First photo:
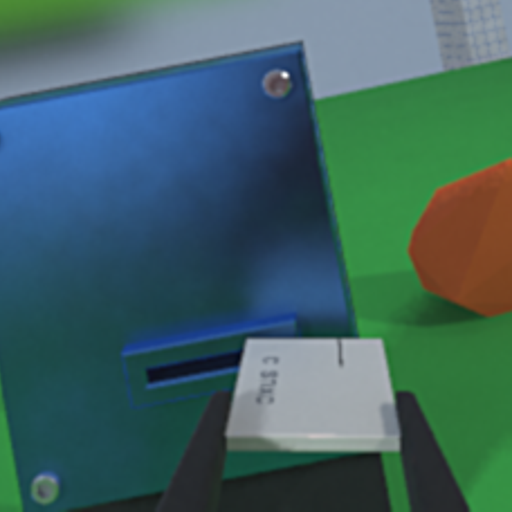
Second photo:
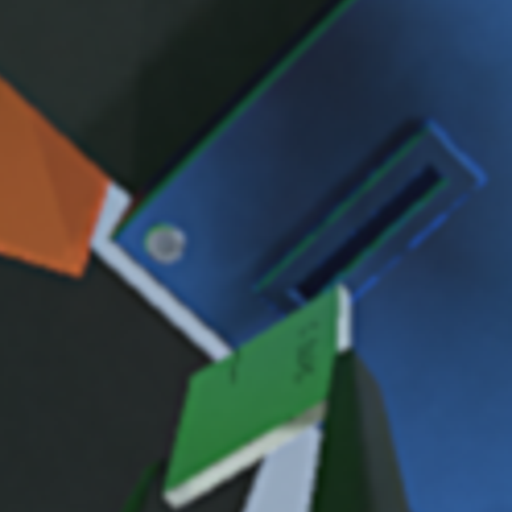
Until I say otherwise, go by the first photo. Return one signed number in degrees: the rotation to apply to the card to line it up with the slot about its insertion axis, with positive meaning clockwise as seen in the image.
-11

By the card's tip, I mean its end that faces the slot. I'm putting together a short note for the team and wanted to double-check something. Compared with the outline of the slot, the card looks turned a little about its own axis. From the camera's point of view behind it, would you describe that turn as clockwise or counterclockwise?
Clockwise

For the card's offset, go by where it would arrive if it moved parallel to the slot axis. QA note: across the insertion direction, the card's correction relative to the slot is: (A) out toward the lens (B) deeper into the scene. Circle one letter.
B

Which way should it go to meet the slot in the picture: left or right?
Left

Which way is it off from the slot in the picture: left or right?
Right

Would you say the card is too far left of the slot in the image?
No
